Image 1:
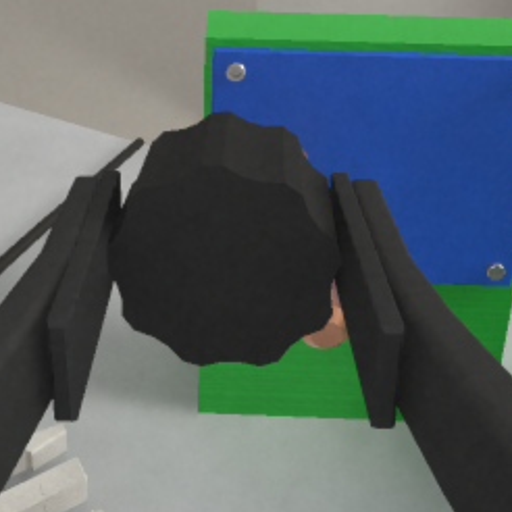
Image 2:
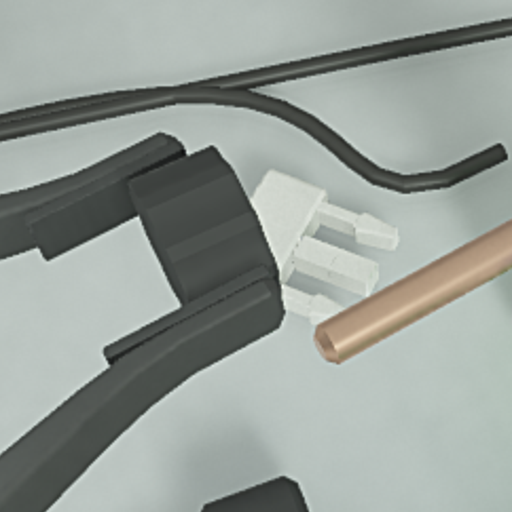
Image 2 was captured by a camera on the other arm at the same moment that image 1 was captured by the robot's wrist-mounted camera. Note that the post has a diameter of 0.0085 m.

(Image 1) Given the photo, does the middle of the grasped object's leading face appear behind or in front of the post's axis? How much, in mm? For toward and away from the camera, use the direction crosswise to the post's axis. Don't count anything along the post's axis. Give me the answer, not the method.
27 mm in front
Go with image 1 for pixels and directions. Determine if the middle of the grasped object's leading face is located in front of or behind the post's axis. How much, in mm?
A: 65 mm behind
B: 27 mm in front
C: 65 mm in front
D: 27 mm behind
B
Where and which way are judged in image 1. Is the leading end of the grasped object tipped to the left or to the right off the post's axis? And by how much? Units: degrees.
4° right
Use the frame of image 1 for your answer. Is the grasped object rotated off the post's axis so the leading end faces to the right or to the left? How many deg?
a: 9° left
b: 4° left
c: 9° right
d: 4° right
d
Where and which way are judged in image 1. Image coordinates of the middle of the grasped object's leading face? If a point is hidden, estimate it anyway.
[229, 203]
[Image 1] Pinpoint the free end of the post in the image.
[326, 335]
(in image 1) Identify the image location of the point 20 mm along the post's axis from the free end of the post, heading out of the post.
[350, 450]
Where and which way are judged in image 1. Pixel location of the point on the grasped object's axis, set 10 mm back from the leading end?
[224, 245]
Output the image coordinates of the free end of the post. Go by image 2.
[319, 349]
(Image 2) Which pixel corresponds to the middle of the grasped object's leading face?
[247, 220]
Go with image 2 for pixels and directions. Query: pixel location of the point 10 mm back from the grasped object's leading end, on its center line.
[193, 245]
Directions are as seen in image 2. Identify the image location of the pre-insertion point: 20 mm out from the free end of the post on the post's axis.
[222, 402]
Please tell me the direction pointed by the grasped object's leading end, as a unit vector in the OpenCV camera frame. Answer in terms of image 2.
[0.88, -0.42, 0.22]
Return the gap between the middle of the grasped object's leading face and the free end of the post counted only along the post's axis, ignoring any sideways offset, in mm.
3
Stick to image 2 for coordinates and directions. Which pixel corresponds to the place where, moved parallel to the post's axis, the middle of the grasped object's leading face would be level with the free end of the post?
[262, 213]
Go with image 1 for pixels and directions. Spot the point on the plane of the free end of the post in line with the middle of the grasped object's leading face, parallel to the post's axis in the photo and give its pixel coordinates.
[229, 192]
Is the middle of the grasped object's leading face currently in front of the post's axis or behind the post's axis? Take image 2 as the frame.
In front
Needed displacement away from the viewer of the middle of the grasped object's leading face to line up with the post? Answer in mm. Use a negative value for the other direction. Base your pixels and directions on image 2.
+13
